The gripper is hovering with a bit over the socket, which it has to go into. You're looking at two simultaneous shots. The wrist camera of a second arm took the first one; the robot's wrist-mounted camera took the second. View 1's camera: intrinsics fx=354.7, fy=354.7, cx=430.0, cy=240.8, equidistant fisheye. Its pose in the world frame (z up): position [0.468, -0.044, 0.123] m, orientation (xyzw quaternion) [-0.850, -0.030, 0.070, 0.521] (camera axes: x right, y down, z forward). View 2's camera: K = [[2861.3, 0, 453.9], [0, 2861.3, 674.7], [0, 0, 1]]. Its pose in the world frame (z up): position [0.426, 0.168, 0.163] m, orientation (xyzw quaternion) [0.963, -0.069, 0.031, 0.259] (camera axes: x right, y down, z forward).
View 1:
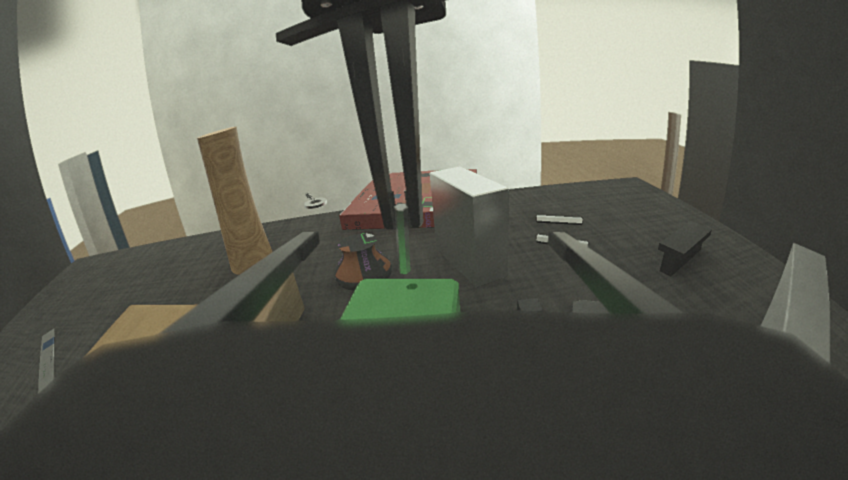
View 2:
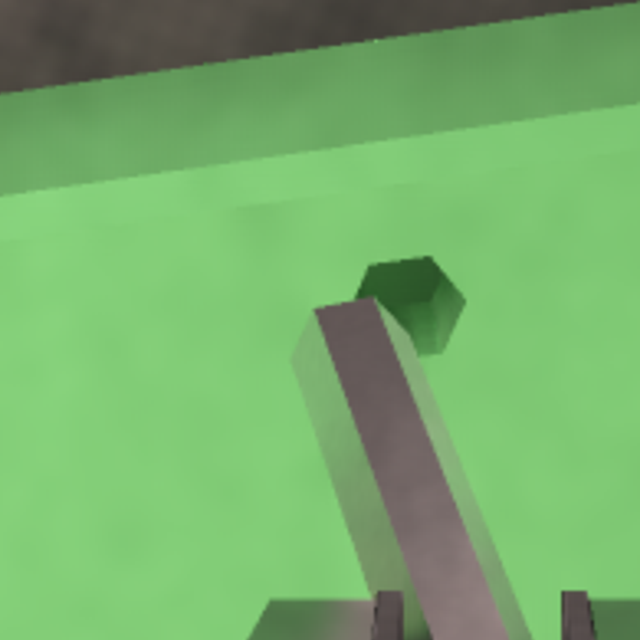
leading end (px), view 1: (404, 270)
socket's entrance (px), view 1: (412, 286)
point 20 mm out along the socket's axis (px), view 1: (407, 253)
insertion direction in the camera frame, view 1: [0.09, 0.89, 0.45]
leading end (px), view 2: (348, 343)
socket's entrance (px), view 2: (406, 309)
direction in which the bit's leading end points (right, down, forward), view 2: [-0.22, -0.61, 0.76]
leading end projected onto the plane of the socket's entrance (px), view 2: (338, 281)
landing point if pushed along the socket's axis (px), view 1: (406, 284)
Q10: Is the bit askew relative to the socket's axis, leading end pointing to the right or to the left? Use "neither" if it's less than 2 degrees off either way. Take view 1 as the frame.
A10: left
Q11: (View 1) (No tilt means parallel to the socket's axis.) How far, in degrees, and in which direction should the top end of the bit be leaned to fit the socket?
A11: 4° to the left
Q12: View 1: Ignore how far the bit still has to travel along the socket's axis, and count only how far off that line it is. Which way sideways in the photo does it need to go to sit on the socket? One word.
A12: right
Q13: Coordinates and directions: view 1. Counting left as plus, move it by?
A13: -3 mm
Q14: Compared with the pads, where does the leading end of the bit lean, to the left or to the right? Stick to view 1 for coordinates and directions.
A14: left
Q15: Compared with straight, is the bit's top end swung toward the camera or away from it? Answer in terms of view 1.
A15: The top end is swung toward the camera.
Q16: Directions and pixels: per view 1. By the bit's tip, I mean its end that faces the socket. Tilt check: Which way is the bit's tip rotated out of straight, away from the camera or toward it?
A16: The tip is rotated 11° away from the camera.
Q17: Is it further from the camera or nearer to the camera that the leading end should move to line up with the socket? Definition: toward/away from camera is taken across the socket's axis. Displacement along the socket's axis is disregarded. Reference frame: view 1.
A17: nearer
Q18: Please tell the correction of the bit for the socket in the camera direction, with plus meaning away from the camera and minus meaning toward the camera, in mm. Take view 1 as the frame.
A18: -3 mm
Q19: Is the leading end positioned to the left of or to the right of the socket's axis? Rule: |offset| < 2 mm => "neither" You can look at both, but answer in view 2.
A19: left
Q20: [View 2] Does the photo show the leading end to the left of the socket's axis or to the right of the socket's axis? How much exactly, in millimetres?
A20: left, 3 mm
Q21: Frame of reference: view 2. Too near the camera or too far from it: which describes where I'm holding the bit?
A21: Too near the camera.
